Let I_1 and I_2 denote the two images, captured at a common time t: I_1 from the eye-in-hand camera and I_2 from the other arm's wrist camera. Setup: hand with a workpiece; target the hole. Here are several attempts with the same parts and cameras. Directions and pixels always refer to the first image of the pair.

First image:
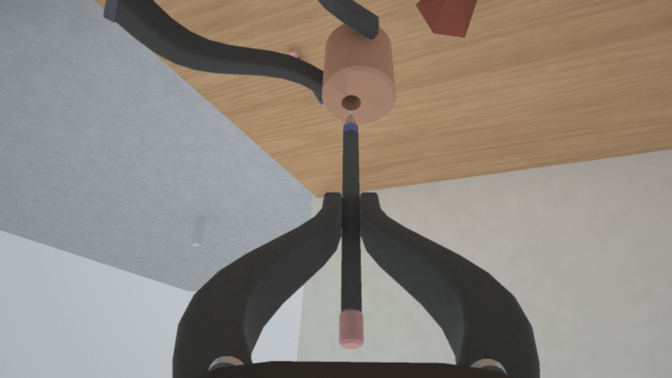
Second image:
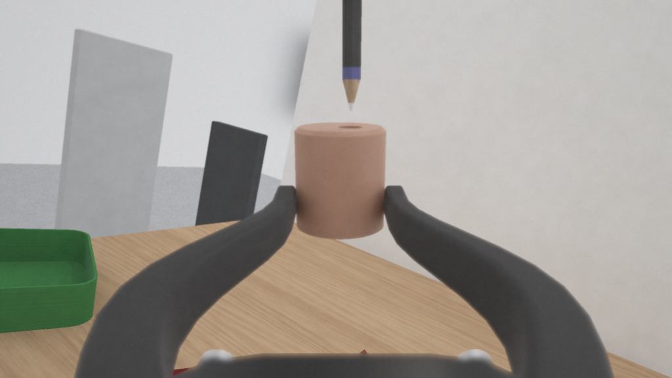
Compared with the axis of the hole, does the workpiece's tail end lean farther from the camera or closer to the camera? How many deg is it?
0°

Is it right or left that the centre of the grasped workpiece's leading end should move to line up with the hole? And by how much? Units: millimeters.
0 mm
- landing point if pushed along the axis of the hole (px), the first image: [350, 103]

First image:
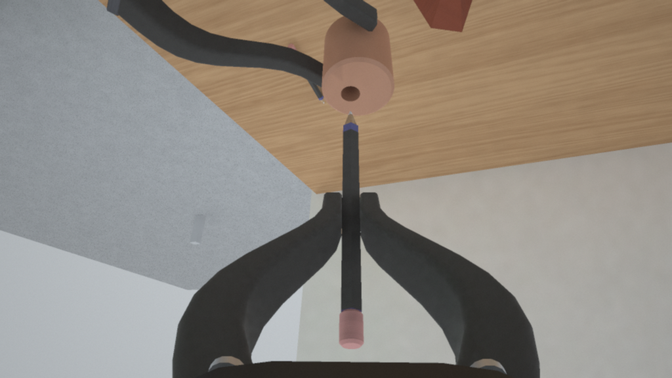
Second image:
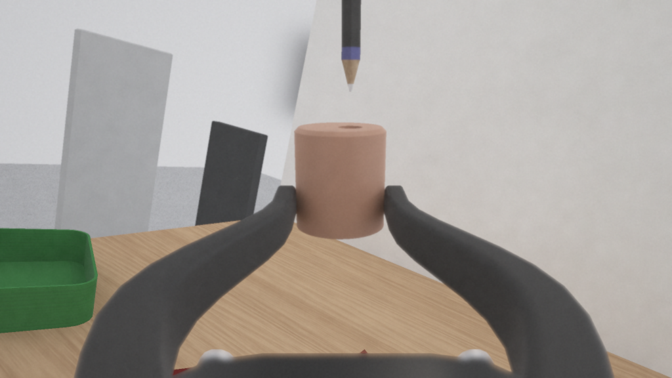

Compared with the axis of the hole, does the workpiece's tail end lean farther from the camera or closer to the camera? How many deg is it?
0°

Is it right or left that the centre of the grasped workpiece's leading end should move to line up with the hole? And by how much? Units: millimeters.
0 mm
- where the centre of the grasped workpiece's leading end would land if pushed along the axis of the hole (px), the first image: [350, 93]

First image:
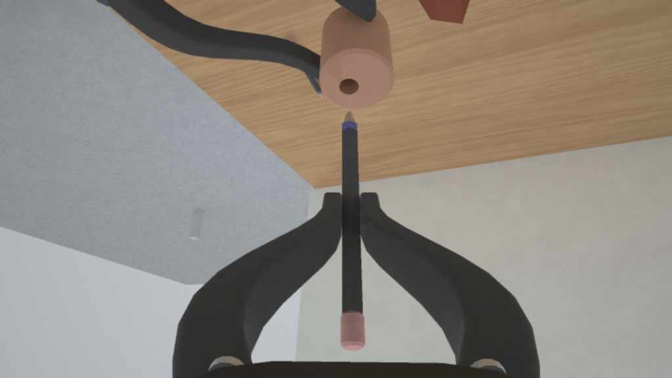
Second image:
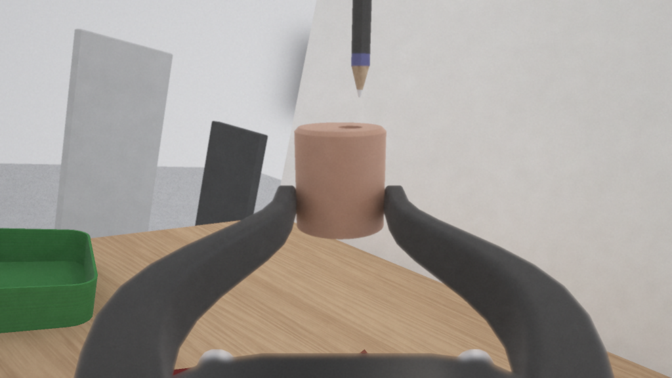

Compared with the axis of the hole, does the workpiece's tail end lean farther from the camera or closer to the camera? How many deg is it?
farther, 1°

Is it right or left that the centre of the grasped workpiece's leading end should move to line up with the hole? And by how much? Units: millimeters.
0 mm
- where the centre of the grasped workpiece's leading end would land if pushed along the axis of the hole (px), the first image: [349, 93]

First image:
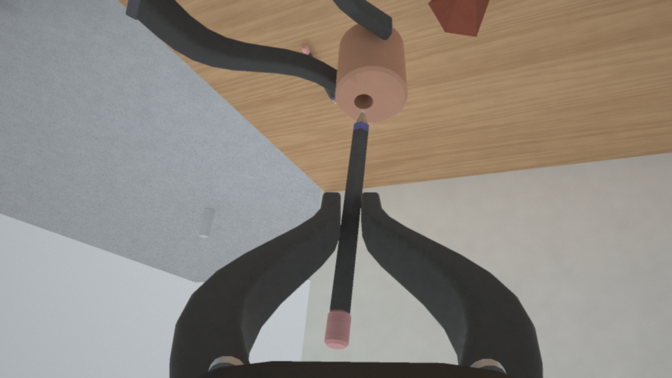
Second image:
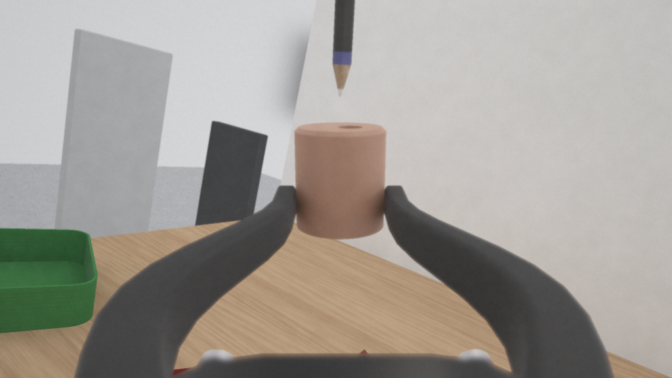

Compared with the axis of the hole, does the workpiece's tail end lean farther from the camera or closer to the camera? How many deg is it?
farther, 1°

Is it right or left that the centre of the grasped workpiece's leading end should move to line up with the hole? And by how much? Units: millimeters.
0 mm
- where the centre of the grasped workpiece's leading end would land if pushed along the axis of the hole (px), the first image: [363, 94]
